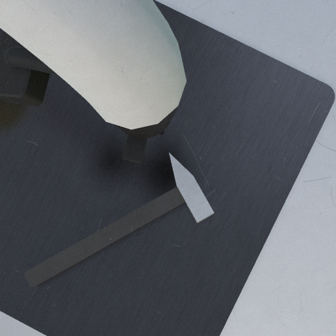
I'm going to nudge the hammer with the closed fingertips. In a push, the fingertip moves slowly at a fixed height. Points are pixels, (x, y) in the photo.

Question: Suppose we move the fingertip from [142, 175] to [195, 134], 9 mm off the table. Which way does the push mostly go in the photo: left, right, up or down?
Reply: right

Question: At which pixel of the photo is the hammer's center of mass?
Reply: [179, 198]

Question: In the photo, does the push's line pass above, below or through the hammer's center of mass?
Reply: Above it

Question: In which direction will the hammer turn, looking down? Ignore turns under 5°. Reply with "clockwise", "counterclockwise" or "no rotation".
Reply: clockwise
